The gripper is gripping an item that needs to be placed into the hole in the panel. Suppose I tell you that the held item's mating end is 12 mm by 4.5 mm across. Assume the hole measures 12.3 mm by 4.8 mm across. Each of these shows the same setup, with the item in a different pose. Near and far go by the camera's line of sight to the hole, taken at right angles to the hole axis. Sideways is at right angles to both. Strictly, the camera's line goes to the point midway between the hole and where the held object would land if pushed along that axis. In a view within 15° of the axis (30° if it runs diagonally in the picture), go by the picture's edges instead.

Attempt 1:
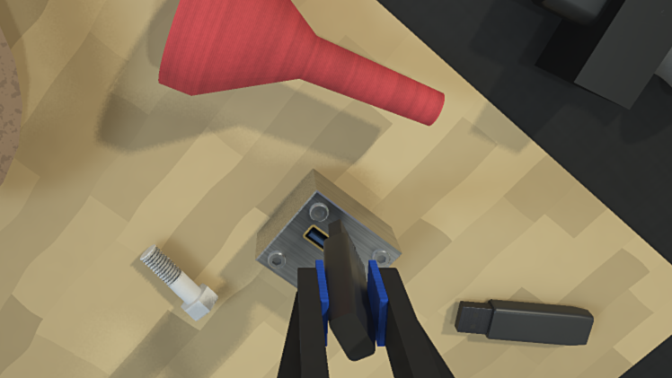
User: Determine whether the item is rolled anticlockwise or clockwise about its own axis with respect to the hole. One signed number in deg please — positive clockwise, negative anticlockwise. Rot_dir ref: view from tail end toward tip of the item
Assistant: 24

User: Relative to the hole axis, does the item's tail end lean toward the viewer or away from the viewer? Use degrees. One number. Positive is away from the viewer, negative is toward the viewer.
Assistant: 1

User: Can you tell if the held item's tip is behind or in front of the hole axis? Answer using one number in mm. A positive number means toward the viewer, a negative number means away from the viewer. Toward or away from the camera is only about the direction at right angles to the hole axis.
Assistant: 6.1

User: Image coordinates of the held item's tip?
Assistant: (341,235)

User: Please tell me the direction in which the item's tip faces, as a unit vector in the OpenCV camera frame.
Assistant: [0.05, -0.35, 0.93]

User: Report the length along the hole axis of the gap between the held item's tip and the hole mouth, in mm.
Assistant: 10.7

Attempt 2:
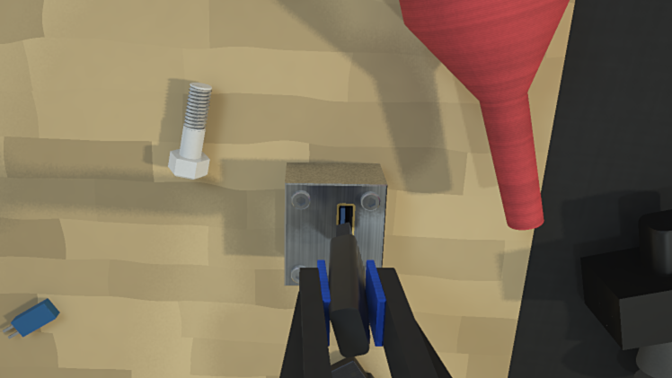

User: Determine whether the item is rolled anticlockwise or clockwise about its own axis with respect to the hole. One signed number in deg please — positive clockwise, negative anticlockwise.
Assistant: -16

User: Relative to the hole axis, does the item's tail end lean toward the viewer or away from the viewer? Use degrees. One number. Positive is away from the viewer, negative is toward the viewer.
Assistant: -1

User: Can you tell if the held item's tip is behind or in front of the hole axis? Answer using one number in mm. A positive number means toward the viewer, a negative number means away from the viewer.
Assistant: -2.4

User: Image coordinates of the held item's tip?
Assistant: (347,239)

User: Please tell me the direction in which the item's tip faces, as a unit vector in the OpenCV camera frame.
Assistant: [0.10, -0.31, 0.95]

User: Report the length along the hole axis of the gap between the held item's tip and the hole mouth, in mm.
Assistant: 8.3

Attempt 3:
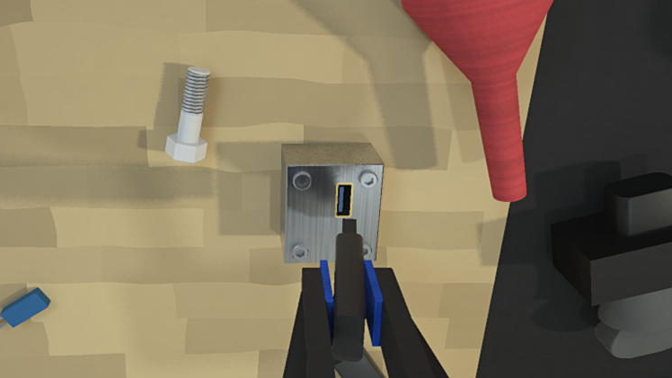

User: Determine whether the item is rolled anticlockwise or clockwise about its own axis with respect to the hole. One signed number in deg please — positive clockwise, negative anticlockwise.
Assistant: -1

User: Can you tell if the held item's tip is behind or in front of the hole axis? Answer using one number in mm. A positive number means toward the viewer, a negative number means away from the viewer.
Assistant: -2.8

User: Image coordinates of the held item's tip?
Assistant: (348,234)

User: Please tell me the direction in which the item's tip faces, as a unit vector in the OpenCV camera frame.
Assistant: [0.11, -0.37, 0.92]

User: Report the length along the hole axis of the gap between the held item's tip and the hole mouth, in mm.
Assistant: 18.4

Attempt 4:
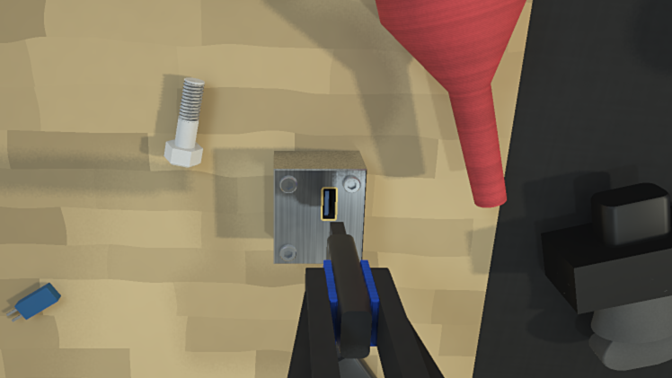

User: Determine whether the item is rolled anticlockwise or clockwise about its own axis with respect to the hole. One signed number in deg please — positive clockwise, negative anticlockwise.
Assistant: 0

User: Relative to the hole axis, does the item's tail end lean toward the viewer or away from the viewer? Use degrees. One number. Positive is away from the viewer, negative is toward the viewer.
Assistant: 0

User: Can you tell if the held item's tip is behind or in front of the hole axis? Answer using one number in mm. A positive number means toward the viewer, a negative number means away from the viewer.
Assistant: 0.0

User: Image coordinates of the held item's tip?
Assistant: (336,237)

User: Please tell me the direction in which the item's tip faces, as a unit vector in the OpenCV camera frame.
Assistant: [0.00, -0.33, 0.94]

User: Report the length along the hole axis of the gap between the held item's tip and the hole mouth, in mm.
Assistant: 27.7
